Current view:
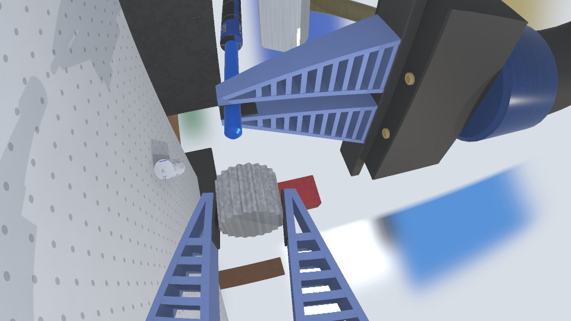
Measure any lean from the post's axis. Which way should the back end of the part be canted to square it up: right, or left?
It should be canted left.

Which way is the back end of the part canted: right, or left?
It's canted right.

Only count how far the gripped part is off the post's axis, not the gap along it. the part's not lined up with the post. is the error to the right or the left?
to the right

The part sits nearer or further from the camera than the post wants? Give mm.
Nearer, 3.5 mm.

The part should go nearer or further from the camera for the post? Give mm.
Further, 3.5 mm.
